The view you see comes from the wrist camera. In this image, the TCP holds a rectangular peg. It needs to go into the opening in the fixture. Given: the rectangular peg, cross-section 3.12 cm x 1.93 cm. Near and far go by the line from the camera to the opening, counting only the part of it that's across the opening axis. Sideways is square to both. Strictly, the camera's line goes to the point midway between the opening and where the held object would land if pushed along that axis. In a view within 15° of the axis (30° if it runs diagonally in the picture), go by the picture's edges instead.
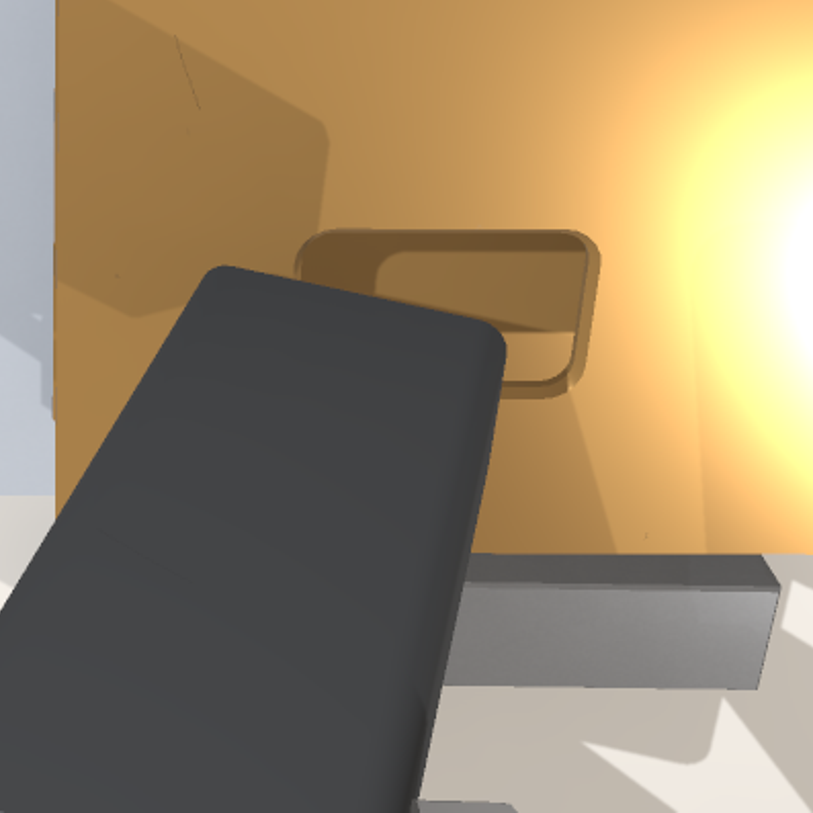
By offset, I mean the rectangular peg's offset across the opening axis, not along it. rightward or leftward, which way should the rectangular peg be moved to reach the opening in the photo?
rightward
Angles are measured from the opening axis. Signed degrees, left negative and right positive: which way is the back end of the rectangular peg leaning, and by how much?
-19°
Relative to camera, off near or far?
Near
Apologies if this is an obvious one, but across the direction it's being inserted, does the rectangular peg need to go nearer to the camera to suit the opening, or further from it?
further
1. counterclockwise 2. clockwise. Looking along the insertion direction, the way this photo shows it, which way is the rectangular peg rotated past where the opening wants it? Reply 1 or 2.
2
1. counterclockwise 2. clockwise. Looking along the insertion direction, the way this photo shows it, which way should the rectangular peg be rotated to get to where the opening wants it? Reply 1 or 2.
1
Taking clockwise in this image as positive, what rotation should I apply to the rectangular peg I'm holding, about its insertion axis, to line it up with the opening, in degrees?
-2°
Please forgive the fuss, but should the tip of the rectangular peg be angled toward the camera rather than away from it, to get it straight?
Yes
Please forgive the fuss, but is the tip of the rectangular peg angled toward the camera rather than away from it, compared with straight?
No
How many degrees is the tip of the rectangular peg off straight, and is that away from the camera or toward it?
10°, away from the camera
